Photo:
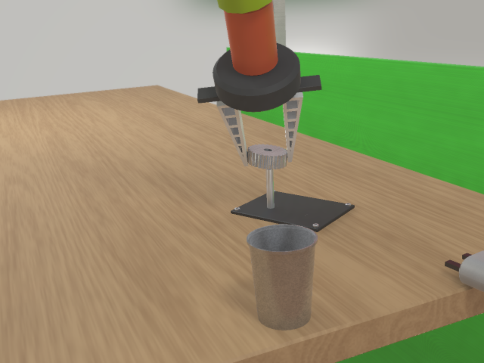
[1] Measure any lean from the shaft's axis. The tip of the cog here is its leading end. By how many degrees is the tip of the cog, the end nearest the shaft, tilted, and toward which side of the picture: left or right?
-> 8° to the left
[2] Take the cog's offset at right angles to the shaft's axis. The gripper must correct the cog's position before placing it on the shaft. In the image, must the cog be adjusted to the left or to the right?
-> To the right
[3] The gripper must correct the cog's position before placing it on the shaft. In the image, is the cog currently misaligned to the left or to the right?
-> To the left
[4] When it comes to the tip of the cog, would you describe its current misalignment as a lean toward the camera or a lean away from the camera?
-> Away
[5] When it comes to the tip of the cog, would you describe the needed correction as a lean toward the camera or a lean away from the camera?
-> Toward
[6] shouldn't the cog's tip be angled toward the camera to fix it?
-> yes
